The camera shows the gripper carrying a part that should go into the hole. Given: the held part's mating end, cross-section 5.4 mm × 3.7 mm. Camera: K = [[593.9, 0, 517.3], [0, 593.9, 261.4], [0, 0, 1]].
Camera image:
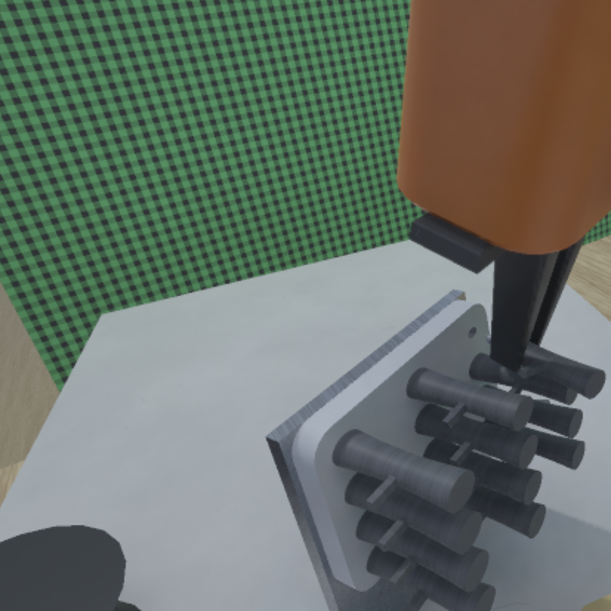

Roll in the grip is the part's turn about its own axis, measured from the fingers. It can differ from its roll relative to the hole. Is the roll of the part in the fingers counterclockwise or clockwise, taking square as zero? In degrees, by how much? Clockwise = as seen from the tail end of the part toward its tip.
Unclear from this view: probably between 52 degrees clockwise and 3 degrees clockwise. A closer look or another angle would help.
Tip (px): [488, 337]
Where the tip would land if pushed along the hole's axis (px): [470, 333]

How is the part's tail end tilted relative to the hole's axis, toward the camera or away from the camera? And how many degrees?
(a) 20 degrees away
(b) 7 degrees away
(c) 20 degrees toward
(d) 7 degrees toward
d

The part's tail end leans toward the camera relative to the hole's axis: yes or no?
Yes
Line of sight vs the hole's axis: 58 degrees

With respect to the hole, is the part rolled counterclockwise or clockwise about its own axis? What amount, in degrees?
Hard to tell from this view: somewhere between 55 degrees clockwise and 6 degrees clockwise. A closer look or another angle would help.

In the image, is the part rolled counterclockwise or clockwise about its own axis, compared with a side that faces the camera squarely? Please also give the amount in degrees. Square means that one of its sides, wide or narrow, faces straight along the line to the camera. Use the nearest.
Unclear from this view: probably between 3 degrees counterclockwise and 52 degrees counterclockwise. I'd look again from closer, or from another side.
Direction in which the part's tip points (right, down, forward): [-0.76, -0.24, 0.61]
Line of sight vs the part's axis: 52 degrees
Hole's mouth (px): [472, 332]

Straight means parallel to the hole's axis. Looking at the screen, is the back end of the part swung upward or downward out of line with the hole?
downward

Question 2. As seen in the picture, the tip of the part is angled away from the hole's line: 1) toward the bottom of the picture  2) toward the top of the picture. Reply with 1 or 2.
2
